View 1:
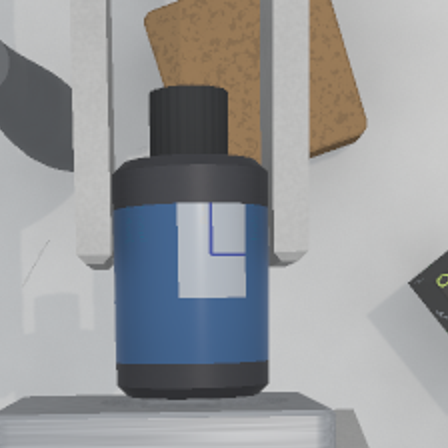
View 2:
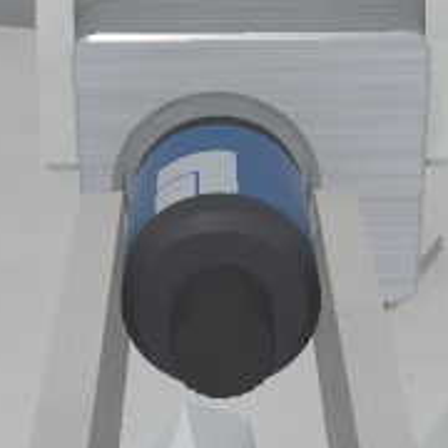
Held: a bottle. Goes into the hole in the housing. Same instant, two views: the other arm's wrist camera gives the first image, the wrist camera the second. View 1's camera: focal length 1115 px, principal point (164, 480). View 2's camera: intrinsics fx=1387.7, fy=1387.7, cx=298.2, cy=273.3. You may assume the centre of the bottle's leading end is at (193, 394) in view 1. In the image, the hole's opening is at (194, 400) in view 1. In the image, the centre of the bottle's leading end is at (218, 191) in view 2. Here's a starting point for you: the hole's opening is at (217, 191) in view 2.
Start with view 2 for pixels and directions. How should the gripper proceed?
It's lined up and straight, so push it straight in.
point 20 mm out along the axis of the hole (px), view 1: (193, 289)
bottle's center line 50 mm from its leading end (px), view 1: (188, 109)
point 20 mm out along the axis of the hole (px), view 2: (217, 244)
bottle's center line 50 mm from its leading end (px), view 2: (222, 342)
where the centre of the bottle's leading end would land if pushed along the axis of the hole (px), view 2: (218, 188)
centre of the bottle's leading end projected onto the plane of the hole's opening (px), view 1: (193, 401)
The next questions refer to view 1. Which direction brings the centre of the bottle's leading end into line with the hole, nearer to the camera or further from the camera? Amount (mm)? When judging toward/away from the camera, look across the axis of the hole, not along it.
further, 0.5 mm
